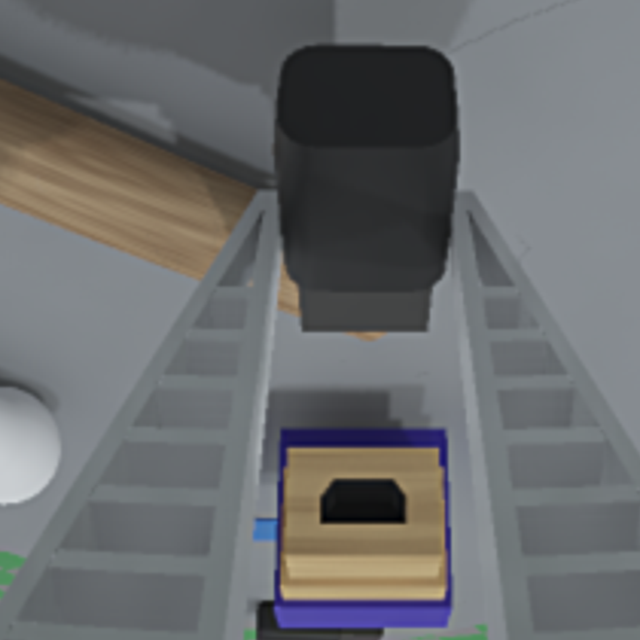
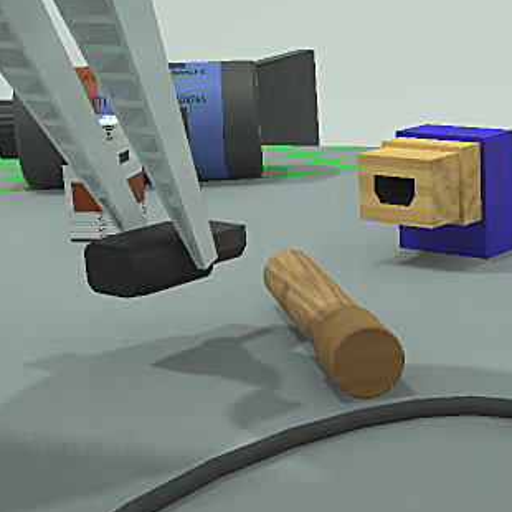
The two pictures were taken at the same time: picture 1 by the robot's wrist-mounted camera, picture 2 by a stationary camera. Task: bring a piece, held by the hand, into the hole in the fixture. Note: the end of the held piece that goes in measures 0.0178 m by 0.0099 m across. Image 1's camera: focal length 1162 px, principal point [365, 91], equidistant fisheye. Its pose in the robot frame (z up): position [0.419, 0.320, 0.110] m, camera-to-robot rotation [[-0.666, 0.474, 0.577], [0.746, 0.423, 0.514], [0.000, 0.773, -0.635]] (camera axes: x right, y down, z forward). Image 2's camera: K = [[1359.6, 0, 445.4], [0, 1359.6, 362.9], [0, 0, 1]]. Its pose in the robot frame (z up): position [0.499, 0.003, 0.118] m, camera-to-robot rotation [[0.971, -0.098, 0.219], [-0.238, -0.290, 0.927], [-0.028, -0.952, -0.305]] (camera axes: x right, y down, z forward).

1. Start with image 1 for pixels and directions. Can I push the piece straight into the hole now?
Yes. It's lined up and straight, so push it straight in.
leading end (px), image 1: [364, 302]
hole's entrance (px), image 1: [363, 501]
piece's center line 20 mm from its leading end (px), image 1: [365, 226]
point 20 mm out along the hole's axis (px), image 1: [363, 467]
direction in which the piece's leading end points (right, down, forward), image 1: [-0.01, 0.64, 0.77]
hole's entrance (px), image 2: [394, 190]
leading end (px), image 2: [225, 237]
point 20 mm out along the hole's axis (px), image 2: [359, 200]
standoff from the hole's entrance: 86.8 mm
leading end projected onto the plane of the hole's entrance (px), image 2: [394, 190]
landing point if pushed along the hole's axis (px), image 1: [363, 501]
